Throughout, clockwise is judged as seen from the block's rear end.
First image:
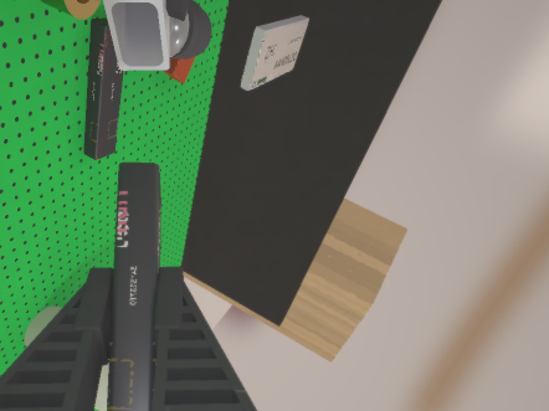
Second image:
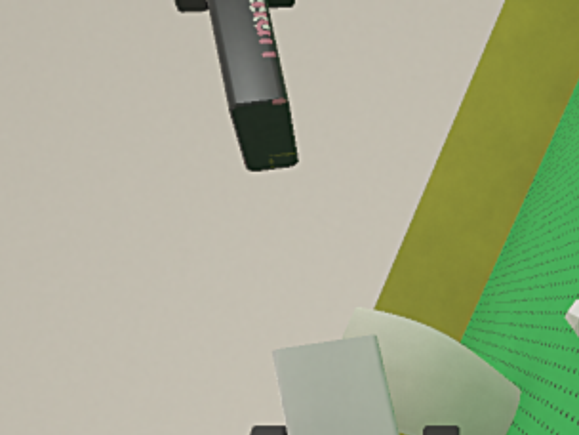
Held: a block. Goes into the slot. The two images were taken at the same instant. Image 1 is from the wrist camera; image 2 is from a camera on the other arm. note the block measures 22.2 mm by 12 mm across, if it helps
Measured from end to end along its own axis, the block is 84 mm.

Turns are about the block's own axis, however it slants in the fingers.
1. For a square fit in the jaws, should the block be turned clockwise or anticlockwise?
anticlockwise
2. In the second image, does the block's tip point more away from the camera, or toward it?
toward
